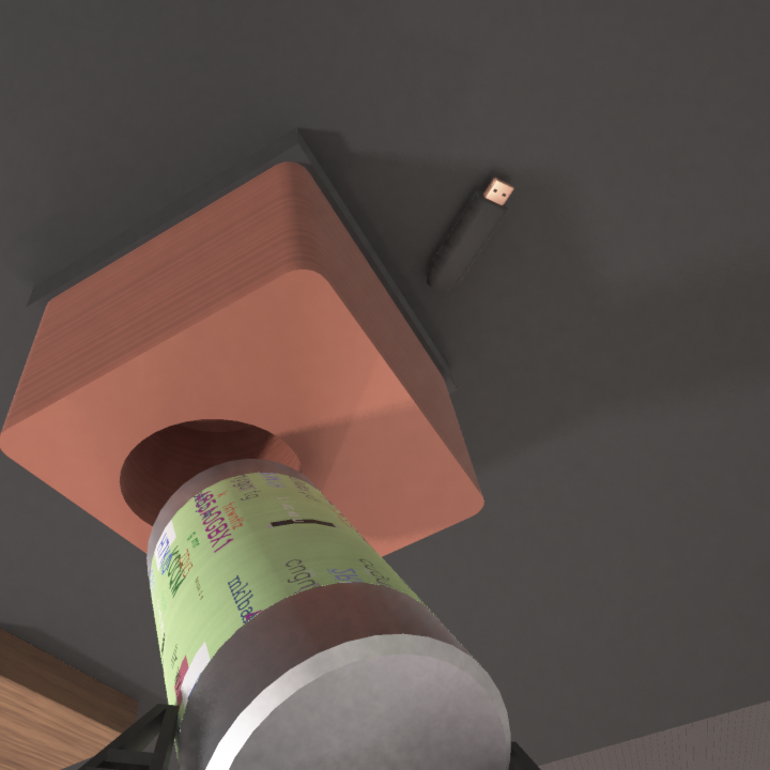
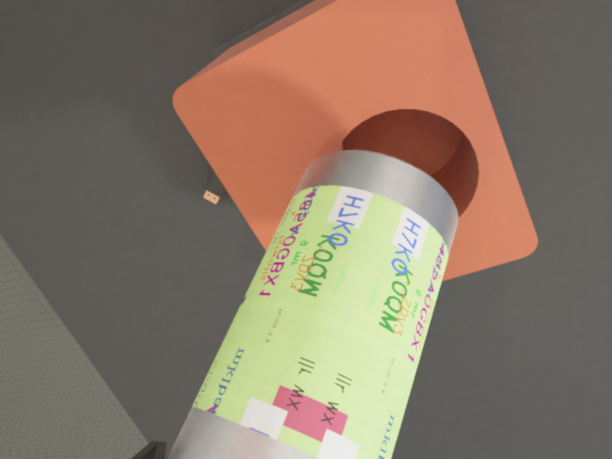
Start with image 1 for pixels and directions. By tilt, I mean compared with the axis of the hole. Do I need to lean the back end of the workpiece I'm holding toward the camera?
No.

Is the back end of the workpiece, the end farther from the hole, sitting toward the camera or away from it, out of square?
Toward the camera

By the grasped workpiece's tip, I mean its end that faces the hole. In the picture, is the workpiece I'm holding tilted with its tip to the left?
Yes

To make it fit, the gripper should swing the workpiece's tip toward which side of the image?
Right

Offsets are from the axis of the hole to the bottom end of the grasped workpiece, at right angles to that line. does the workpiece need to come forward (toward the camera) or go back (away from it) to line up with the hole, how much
forward, 1.7 mm

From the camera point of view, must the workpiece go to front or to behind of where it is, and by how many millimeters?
To front, 1.7 mm

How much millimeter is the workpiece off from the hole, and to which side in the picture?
8.4 mm to the right

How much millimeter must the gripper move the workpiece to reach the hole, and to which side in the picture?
8.4 mm to the left
